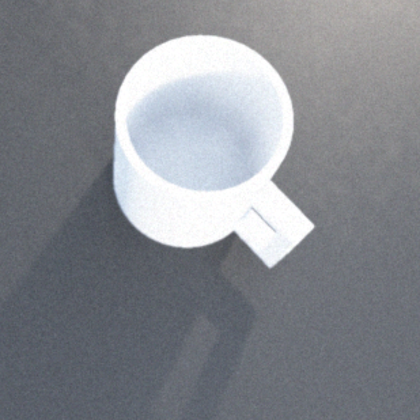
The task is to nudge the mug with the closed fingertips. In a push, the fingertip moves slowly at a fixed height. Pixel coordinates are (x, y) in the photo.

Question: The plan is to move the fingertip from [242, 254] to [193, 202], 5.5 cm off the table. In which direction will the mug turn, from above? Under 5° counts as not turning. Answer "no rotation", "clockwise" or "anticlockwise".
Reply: clockwise
